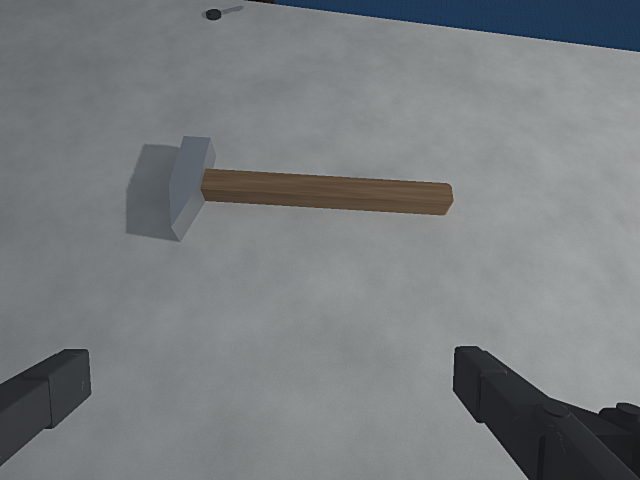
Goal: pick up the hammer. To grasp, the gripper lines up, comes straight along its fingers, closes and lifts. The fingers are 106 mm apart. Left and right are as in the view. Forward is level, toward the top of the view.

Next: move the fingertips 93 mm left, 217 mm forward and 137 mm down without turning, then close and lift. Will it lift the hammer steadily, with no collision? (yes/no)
yes
